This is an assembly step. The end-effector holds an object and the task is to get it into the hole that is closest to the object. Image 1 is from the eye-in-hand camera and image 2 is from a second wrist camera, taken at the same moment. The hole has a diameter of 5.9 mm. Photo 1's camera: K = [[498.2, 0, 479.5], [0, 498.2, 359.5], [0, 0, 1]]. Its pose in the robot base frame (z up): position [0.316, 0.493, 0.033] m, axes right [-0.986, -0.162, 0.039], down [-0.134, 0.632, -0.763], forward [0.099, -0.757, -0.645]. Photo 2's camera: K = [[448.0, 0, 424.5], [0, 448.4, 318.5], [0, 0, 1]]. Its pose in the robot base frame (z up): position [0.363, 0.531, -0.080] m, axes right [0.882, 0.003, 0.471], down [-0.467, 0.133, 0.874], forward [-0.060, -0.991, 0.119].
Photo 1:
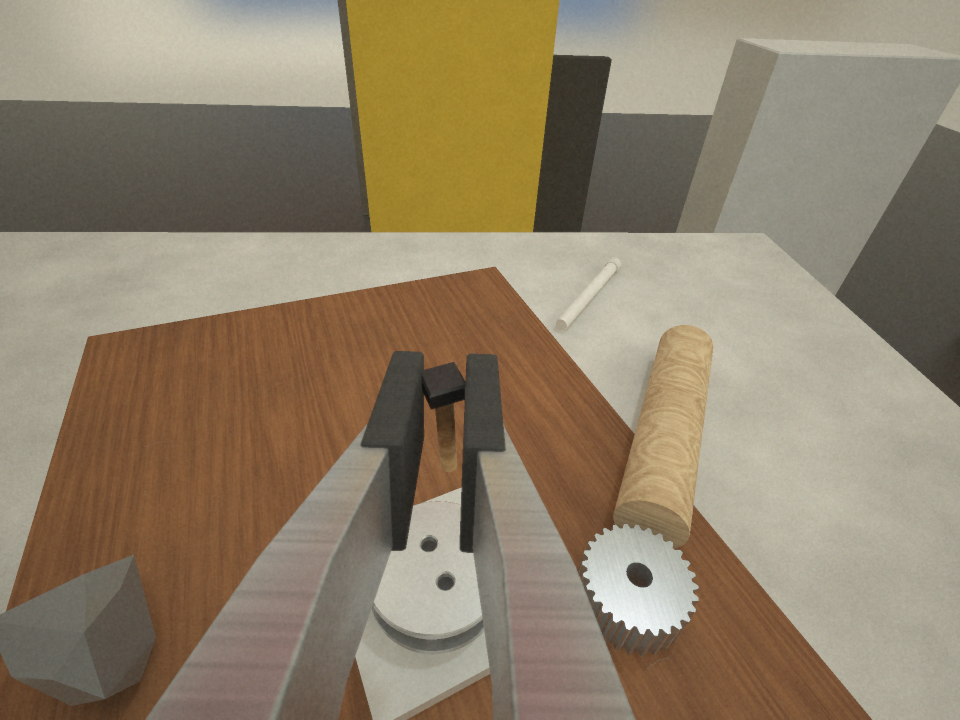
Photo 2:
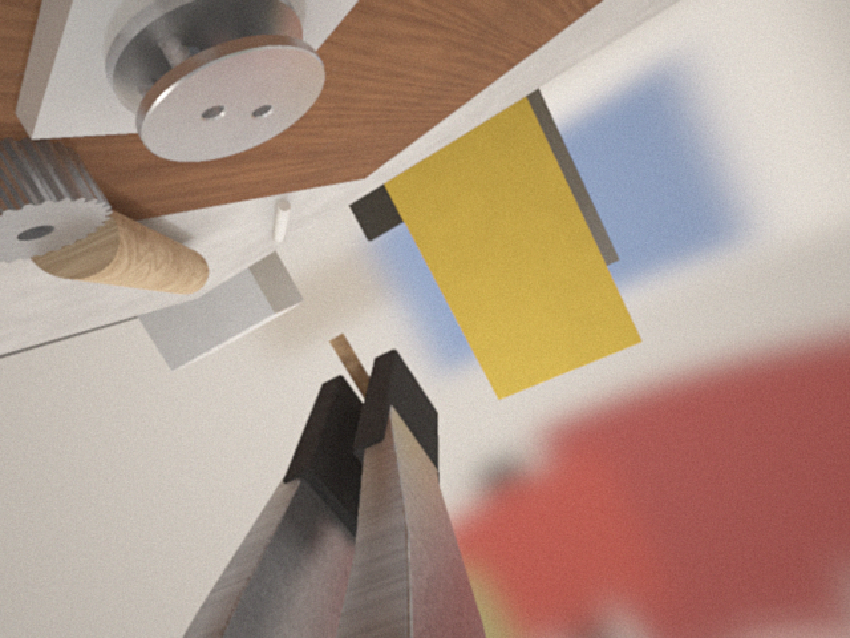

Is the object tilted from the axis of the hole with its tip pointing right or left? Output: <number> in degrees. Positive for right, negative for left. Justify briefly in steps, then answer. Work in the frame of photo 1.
Tip at (448, 465)
30 mm back along its center line: (442, 383)
If it were straight, that would be at (448, 381)
The difference has a component of 5.5 px left
At about 4.5 px/mm, that's 5.5 / 4.5 = 1.2 mm
Its tail end leans asin(1.2 / 30) = 2° that way, so its tip points right
Answer: +2
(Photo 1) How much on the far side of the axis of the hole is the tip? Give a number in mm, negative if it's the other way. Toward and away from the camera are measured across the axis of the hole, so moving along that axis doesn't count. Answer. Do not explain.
0.0
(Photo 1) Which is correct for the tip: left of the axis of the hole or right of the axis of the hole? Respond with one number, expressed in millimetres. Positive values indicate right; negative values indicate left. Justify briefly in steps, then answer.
Tip at (448, 465), hole at (445, 580)
Gap along the axis ≈ 63.5 mm
Pushed straight in, it lands at (449, 580)
Its miss has a component of 3.5 px right
Scale that way ≈ 2.91 px/mm
Offset = 3.5 / 2.91 = 1.2 mm
Answer: +1.2
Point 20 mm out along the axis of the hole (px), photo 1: (445, 550)
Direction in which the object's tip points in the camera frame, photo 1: [0.00, 0.75, 0.67]
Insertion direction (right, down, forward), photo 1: [-0.04, 0.76, 0.65]
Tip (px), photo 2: (335, 336)
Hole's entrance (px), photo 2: (213, 113)
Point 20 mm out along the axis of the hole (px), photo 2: (255, 186)
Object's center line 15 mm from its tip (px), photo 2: (364, 384)
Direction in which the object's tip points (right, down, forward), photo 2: [-0.50, -0.86, -0.08]
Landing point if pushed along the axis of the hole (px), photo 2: (210, 116)
